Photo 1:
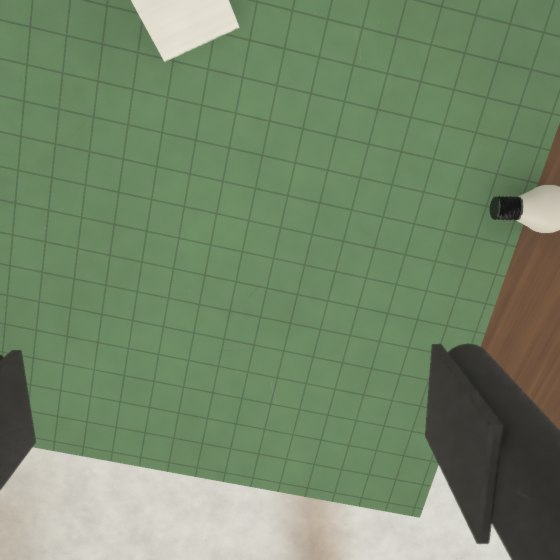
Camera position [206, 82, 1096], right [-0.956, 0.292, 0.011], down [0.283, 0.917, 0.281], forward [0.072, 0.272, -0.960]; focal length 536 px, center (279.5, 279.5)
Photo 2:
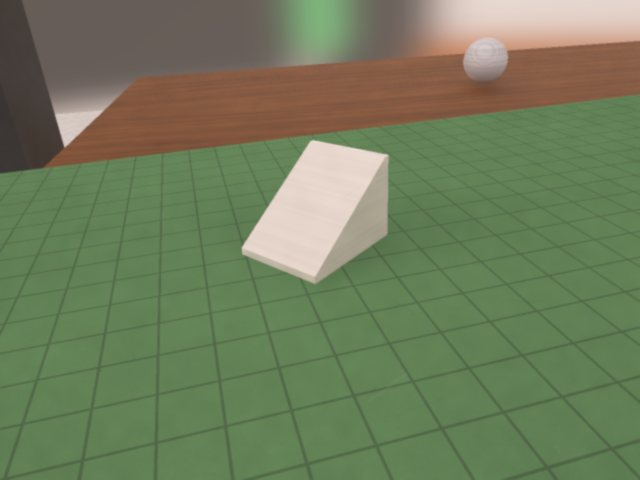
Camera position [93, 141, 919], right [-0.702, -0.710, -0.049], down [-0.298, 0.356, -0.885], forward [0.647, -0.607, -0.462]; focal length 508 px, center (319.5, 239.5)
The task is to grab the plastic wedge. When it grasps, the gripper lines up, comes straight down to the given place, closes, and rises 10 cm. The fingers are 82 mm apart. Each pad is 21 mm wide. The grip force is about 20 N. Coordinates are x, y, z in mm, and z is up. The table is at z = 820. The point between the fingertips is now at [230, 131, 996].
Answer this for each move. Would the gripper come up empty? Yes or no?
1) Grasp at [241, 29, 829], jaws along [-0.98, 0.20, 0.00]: No
